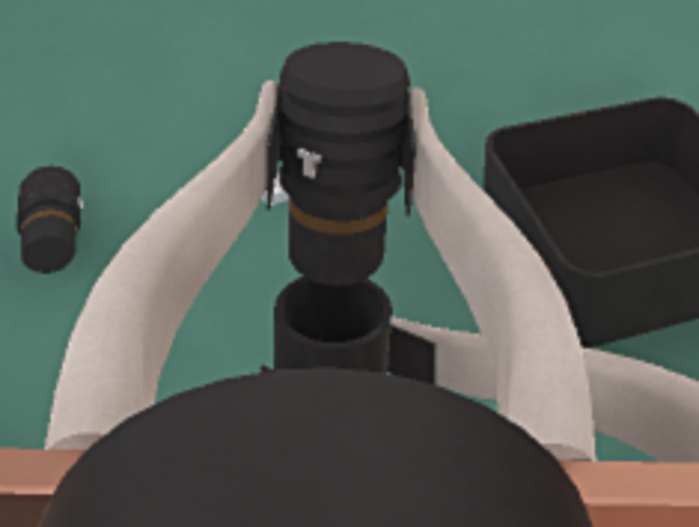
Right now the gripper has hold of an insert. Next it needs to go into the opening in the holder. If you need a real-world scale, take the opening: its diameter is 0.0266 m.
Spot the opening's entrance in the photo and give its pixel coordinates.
(333, 307)
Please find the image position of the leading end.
(336, 256)
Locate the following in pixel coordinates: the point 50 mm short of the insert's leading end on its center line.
(345, 77)
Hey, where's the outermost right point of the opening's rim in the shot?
(384, 308)
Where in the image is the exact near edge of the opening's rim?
(331, 342)
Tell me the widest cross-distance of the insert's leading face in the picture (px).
91 px
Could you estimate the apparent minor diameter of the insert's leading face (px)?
54 px
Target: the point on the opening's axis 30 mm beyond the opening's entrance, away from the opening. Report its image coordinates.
(338, 209)
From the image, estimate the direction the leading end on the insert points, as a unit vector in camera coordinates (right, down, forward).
[-0.07, 0.91, 0.40]
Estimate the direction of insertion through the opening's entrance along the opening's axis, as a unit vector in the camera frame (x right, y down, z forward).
[-0.07, 0.91, 0.40]
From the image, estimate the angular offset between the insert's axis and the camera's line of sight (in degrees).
54°
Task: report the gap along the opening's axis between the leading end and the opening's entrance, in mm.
14.3 mm
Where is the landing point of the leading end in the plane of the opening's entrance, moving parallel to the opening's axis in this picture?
(333, 301)
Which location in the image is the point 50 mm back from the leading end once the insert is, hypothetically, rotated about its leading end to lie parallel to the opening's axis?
(345, 77)
